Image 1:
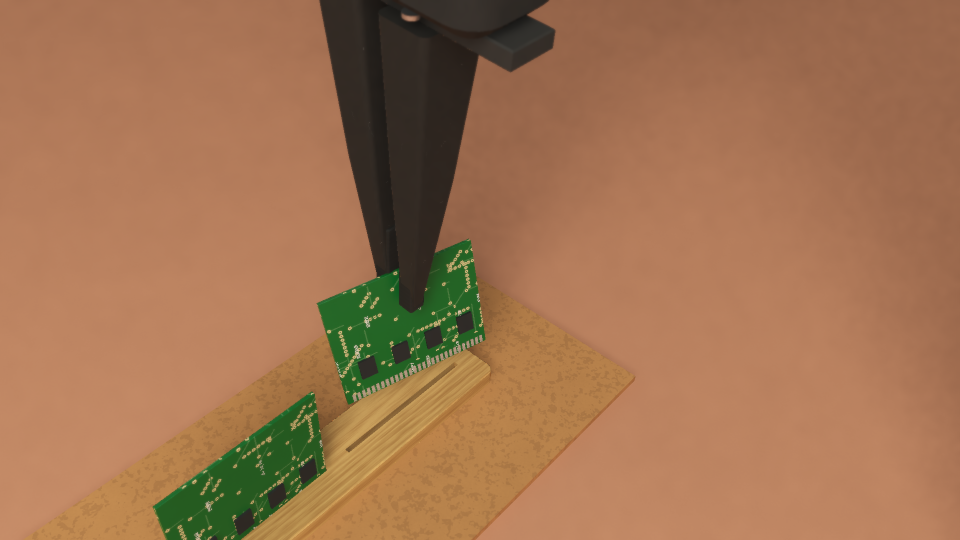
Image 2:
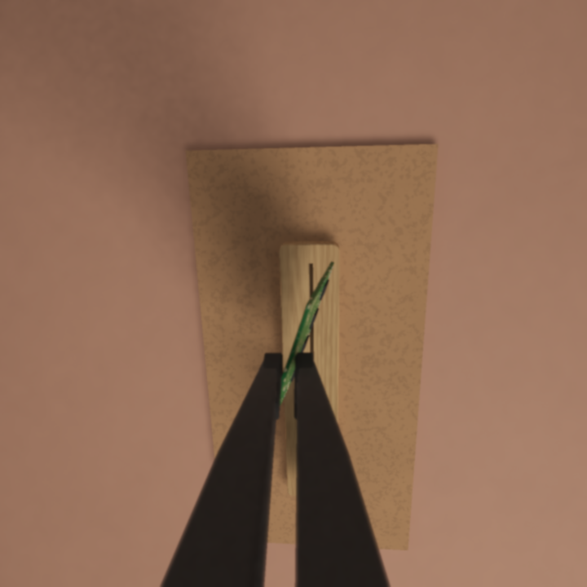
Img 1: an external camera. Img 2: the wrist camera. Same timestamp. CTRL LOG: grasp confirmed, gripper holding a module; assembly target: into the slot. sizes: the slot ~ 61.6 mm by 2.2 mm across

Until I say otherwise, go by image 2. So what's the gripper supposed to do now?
Tilt the module's rear end 9° to the right and 4° nearer to the camera, pivoting on its leading end. Roll it 19° anticlockwise, as seen from its rear end. Move the module 7 mm further from the camera. Then guide it straight in.

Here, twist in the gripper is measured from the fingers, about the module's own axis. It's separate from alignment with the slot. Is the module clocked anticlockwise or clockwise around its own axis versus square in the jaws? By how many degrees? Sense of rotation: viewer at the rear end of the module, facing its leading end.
18° clockwise
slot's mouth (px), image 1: (404, 404)
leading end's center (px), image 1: (418, 370)
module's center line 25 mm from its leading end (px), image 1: (407, 323)
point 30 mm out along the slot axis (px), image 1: (402, 355)
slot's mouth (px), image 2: (311, 322)
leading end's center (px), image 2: (312, 320)
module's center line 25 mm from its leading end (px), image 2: (299, 345)
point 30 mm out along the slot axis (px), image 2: (308, 348)
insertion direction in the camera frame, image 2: [0.09, -0.31, 0.95]
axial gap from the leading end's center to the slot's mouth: 16 mm
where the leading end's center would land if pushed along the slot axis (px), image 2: (313, 309)
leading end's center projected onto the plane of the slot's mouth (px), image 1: (418, 396)
